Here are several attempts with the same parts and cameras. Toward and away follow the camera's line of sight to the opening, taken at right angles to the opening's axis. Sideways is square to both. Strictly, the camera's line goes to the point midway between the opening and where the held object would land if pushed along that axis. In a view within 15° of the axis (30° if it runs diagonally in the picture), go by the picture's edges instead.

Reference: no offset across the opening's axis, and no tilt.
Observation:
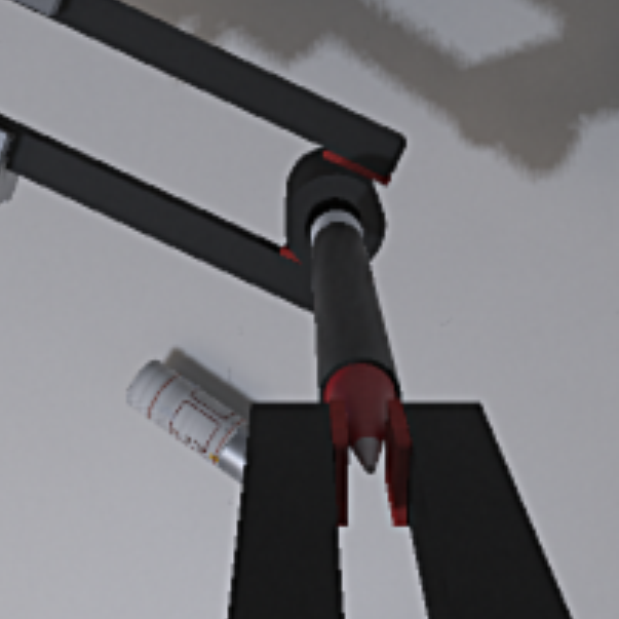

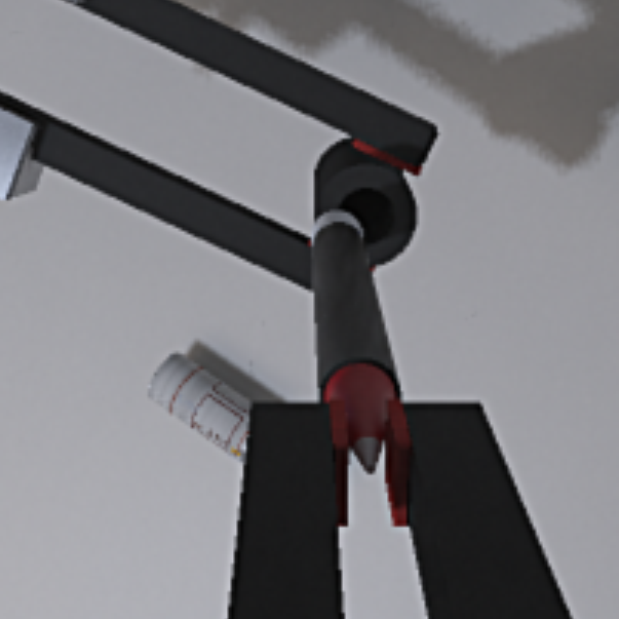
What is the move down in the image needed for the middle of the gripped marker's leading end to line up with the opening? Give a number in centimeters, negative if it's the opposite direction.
-0.3
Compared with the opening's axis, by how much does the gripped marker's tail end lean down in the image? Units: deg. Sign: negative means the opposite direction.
-0.3

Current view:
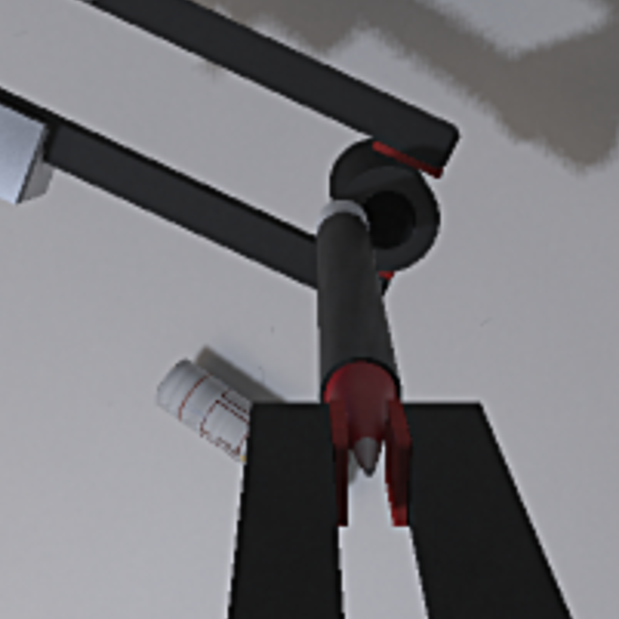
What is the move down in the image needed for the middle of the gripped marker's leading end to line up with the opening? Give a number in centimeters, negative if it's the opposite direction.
-0.1
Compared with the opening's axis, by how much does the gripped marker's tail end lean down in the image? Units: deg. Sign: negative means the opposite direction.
1.0

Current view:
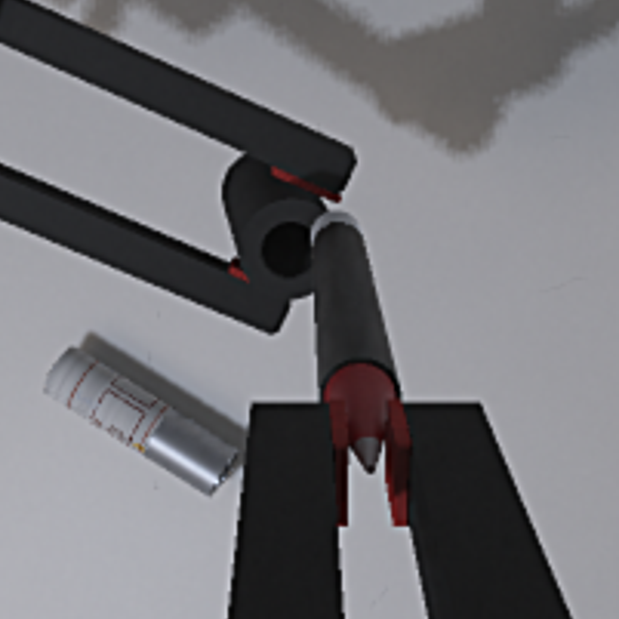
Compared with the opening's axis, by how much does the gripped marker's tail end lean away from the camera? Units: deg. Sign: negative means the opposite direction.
-8.1

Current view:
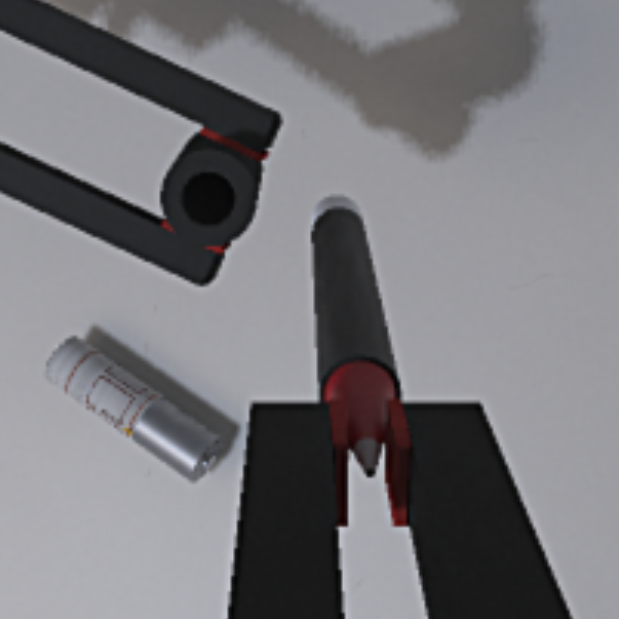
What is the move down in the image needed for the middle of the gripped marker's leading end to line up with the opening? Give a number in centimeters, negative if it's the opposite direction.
0.0
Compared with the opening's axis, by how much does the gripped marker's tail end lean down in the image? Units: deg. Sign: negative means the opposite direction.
1.5

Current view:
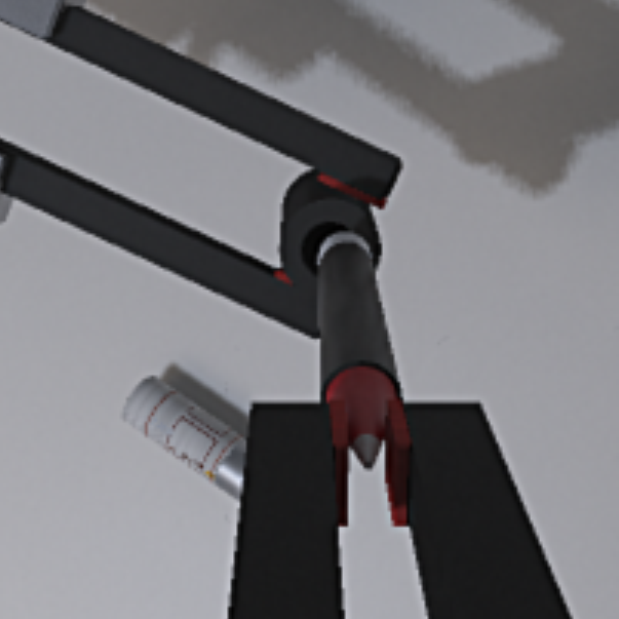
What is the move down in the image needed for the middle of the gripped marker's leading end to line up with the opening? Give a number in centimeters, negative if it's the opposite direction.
0.0
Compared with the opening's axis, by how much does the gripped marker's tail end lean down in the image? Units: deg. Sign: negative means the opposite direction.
-2.2

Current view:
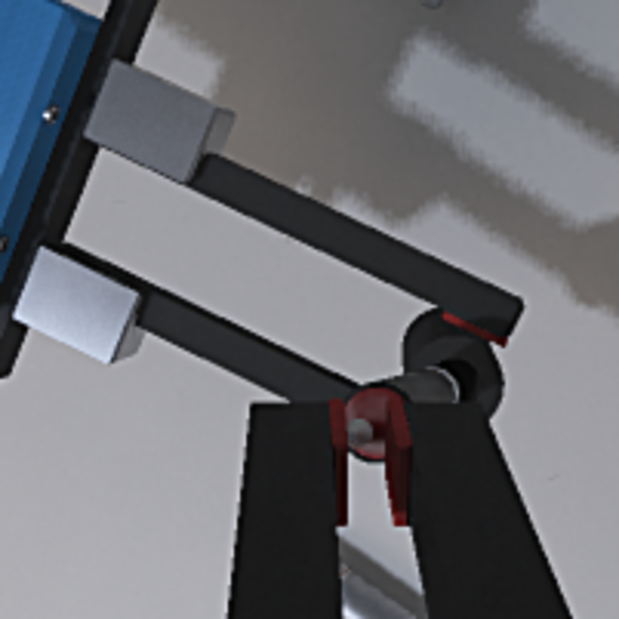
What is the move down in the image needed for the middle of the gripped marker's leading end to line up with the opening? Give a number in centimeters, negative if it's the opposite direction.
0.1
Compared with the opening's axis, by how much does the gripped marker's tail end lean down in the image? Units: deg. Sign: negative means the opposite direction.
-9.5

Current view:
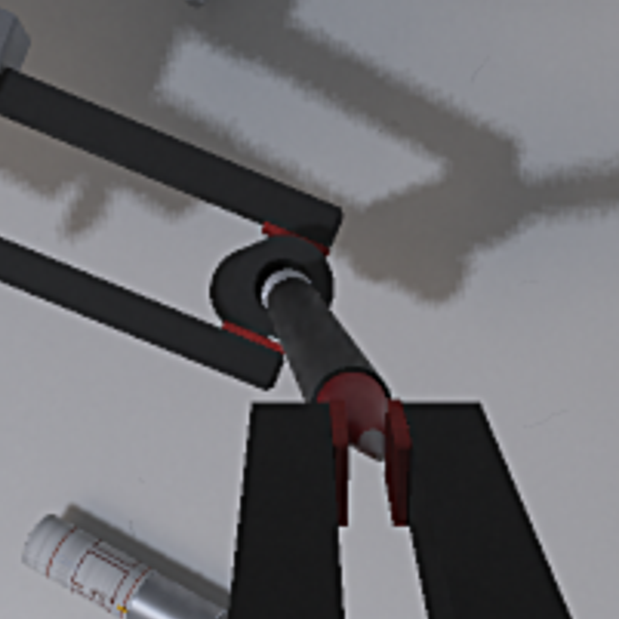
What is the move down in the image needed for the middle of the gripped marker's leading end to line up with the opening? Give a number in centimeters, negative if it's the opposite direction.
-0.2
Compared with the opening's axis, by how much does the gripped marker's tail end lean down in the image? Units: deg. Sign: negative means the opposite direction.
8.7
